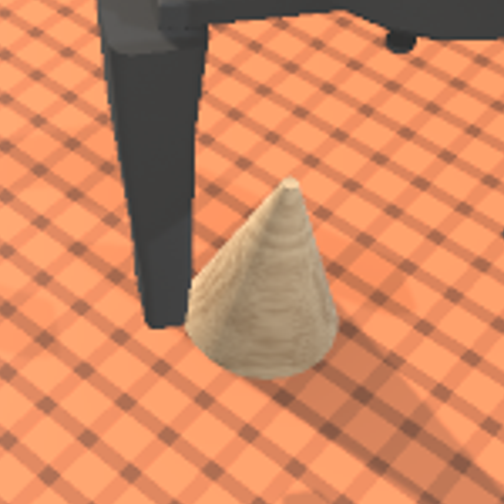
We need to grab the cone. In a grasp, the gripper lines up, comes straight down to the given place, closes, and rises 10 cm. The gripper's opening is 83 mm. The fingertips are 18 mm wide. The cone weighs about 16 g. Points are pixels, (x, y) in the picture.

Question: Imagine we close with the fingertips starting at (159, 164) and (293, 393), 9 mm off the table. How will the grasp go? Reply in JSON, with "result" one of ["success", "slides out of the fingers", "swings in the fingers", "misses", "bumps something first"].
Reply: {"result": "success"}
